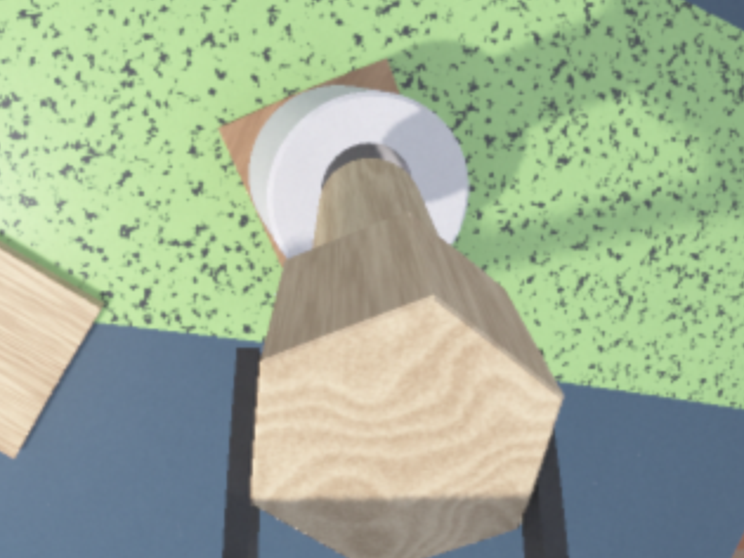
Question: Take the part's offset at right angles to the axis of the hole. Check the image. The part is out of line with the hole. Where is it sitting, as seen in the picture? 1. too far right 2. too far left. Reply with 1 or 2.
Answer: 2
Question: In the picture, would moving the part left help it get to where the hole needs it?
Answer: No
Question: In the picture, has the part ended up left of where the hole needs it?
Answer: Yes
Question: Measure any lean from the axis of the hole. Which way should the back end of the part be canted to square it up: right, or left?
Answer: It should be canted right.
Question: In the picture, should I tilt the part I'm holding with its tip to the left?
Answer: Yes
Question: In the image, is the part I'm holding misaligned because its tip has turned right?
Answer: Yes
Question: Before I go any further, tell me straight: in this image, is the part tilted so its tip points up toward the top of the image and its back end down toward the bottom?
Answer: Yes
